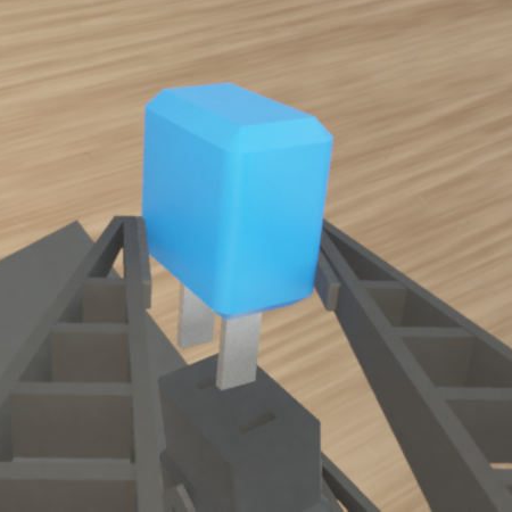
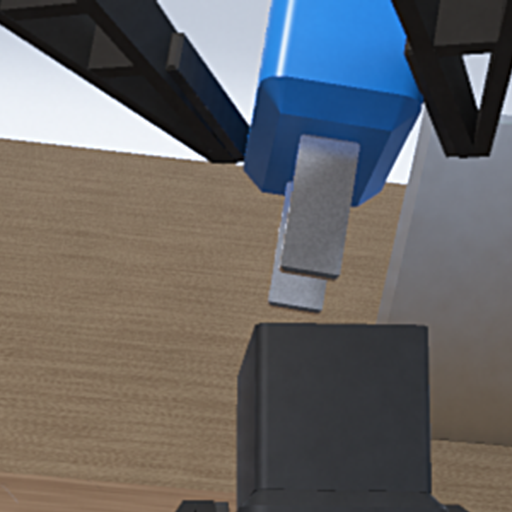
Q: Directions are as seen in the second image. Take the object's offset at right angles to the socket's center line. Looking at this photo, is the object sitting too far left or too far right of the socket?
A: It's sitting too far left.

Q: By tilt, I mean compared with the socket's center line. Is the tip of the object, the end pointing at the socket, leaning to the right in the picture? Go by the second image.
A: No

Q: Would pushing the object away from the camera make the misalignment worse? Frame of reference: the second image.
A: Yes

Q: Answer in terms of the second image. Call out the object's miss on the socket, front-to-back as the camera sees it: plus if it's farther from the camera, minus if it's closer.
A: +1.6 mm

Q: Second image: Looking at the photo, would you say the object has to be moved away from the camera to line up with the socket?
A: No
